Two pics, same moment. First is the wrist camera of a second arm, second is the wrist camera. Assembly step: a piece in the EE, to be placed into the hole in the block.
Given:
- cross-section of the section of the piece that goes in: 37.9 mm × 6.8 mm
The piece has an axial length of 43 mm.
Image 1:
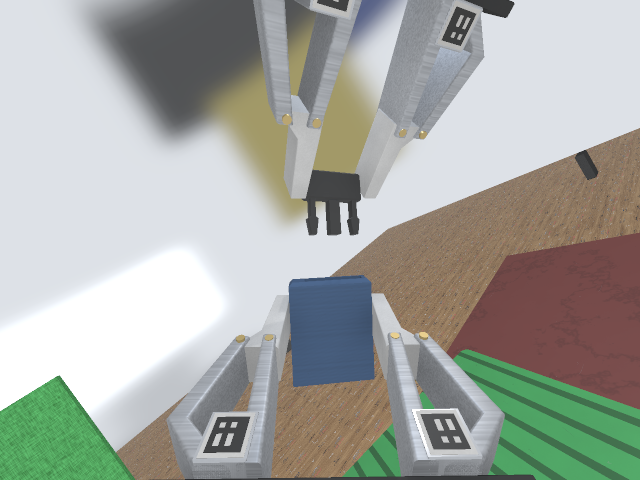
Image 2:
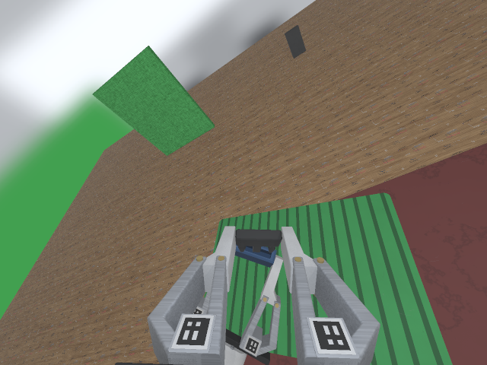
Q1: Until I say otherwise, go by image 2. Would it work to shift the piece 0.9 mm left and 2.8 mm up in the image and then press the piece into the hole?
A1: Not yet. Swing the piece's back end 3° left and 9° down in the image, pivoting on its leading end. Twist it 17° clockwise, as seen from its back end. Then make that move, and push it straight in.

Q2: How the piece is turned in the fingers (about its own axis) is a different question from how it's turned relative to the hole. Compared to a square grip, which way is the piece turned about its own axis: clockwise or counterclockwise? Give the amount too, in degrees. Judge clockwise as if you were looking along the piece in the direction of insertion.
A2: 0°
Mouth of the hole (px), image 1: (333, 278)
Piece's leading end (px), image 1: (334, 234)
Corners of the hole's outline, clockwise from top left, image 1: (304, 279), (359, 275), (362, 277), (304, 281)
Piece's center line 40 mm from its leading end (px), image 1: (330, 177)
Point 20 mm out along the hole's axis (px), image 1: (331, 249)
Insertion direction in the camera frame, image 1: [0.04, 1.00, 0.04]
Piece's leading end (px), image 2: (256, 249)
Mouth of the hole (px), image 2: (255, 250)
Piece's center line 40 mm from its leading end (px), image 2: (258, 235)
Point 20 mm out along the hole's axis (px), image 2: (255, 247)
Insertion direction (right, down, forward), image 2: [0.04, 0.46, 0.89]
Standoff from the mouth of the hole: 30.1 mm
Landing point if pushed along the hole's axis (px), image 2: (256, 252)
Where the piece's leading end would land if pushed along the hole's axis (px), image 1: (335, 279)

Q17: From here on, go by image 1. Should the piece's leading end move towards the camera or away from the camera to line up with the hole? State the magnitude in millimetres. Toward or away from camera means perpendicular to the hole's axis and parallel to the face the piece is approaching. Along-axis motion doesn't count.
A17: Away, 2.1 mm

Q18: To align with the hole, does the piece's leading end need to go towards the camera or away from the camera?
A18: Away
